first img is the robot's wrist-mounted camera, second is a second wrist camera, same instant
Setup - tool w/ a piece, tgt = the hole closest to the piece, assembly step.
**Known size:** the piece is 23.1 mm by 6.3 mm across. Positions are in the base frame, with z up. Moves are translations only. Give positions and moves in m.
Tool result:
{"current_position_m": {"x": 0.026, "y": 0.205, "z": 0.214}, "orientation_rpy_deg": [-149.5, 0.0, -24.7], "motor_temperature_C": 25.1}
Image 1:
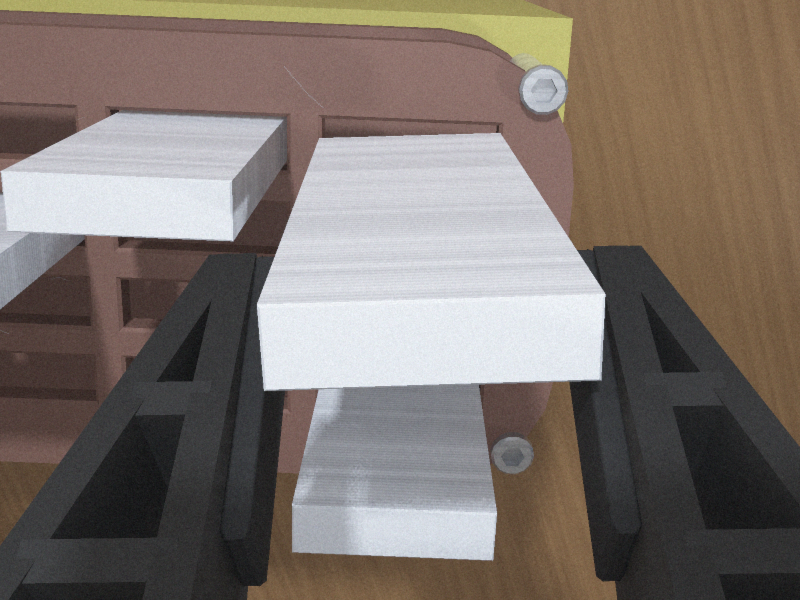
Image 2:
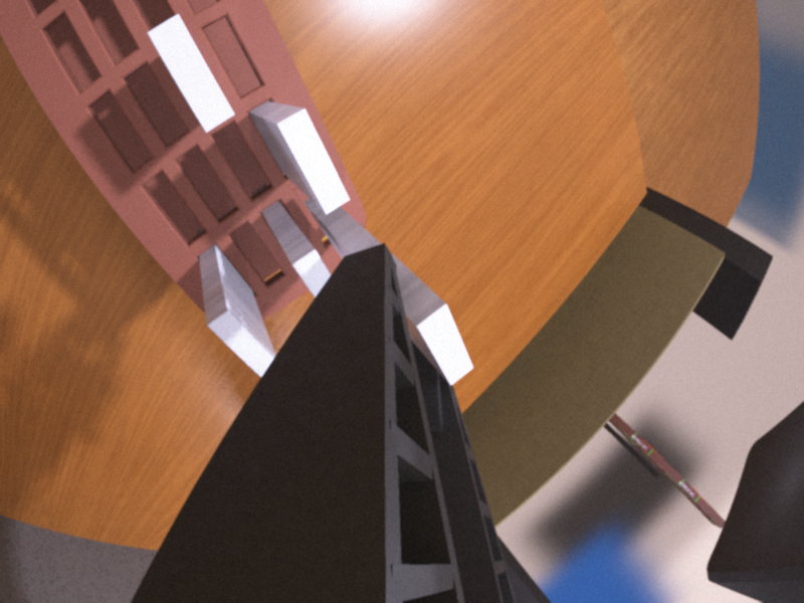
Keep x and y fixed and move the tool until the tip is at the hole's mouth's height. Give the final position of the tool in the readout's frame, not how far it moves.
{"x": 0.026, "y": 0.205, "z": 0.205}
